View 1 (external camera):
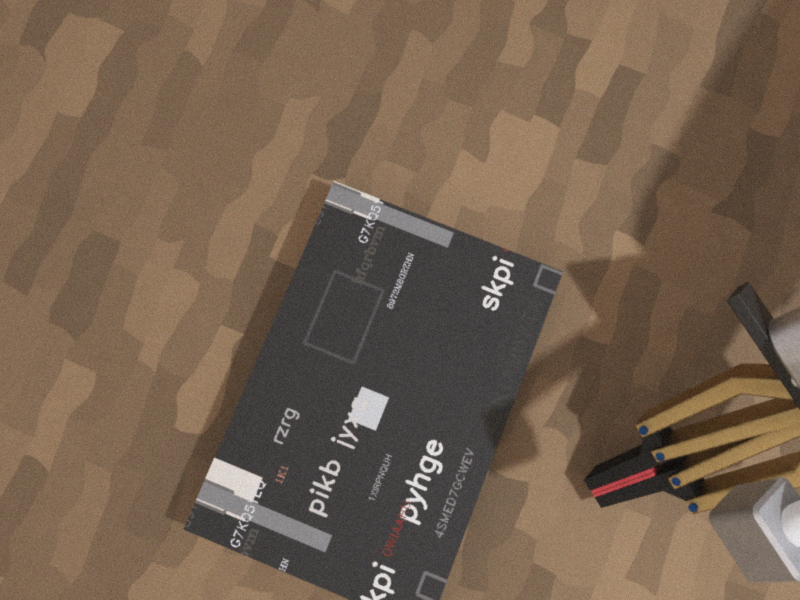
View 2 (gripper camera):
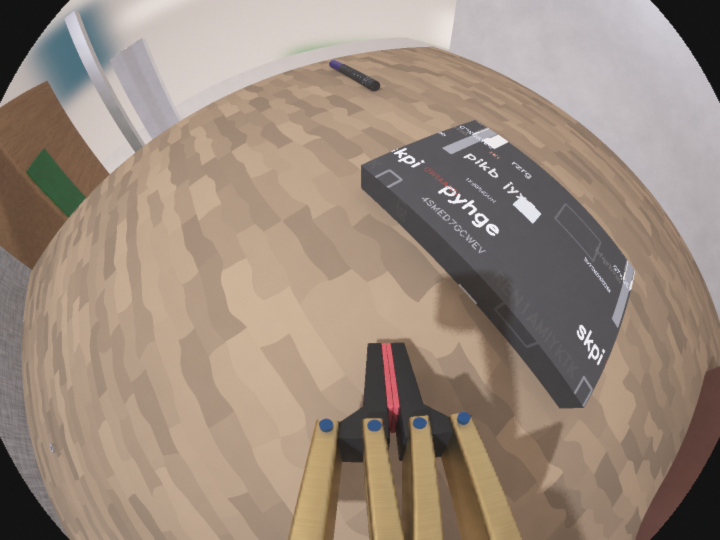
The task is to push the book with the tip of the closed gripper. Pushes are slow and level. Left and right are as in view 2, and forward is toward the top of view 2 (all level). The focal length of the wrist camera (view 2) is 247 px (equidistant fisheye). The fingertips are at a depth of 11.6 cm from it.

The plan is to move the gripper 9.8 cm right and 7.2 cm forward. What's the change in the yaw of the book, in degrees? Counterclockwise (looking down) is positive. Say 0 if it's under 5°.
0

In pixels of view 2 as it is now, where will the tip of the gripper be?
(519, 237)
